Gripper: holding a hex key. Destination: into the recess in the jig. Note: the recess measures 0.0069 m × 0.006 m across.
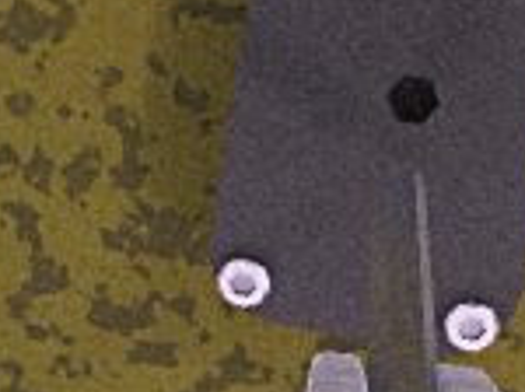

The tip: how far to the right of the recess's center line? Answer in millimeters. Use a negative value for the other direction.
-1.4
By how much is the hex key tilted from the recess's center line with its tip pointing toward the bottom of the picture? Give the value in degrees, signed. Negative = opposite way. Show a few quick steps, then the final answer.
Tip at [397, 180]
30 mm back along its center line: [400, 293]
If it were straight, that would be at [393, 260]
The difference has a component of 33.8 px toward the bottom of the picture
At about 9.38 px/mm, that's 33.8 / 9.38 = 3.6 mm
Its rear end leans asin(3.6 / 30) = 7° that way, so its tip points toward the top of the picture
Answer: -7
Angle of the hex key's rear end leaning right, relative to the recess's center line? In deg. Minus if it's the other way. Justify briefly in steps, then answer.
Tip at [397, 180]
30 mm back along its center line: [400, 293]
If it were straight, that would be at [393, 260]
The difference has a component of 8.9 px right
At about 10.09 px/mm, that's 8.9 / 10.09 = 0.9 mm
Its rear end leans asin(0.9 / 30) = 2° that way, so its tip points left
Answer: 2
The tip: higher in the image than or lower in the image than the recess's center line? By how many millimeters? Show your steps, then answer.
Tip at [397, 180], recess at [412, 99]
Gap along the axis ≈ 9.6 mm
Pushed straight in, it lands at [398, 160]
Its miss has a component of 61.4 px toward the bottom of the picture
Scale that way ≈ 7.68 px/mm
Offset = 61.4 / 7.68 = 8.0 mm
Answer: 8.0 mm lower
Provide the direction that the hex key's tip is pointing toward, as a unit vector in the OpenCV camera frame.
[0.14, -0.42, 0.90]
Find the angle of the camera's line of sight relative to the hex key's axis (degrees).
22
